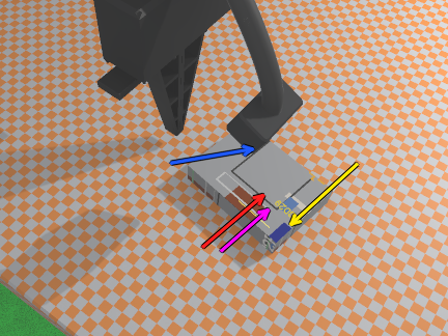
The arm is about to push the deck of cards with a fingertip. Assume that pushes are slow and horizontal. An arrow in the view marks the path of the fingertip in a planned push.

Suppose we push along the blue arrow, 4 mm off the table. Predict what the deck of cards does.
It slides, and turns clockwise by about 20° (seen from above).
